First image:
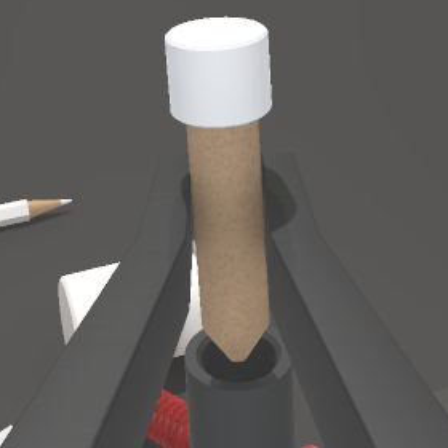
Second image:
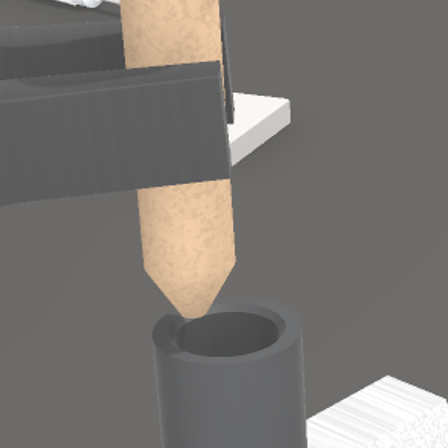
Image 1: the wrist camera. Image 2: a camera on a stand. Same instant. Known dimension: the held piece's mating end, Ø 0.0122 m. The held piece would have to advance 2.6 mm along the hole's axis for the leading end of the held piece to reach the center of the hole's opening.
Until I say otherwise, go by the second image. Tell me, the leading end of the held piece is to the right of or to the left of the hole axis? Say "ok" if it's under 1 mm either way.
left
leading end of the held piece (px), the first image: (237, 355)
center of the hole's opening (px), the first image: (238, 352)
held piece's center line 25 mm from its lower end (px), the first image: (229, 232)
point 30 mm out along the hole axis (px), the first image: (232, 207)
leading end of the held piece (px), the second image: (193, 312)
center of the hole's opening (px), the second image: (226, 329)
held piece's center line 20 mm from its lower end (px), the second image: (182, 173)
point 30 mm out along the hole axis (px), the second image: (212, 119)
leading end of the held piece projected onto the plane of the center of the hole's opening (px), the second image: (195, 330)
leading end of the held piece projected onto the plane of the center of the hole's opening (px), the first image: (238, 368)
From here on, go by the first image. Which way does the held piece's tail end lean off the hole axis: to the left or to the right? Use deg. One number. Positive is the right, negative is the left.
-1
